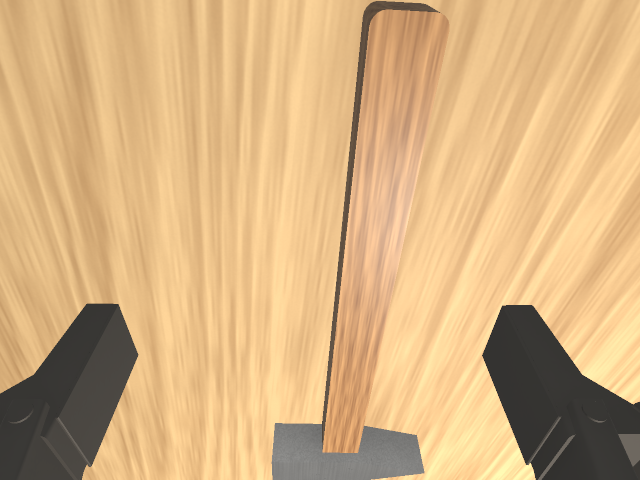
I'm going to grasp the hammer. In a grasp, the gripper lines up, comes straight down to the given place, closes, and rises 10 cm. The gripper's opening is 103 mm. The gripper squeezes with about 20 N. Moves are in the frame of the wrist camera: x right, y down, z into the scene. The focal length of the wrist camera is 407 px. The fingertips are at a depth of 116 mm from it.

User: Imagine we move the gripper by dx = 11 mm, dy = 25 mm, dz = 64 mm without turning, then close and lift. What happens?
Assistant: It's held firmly, and lifts cleanly.
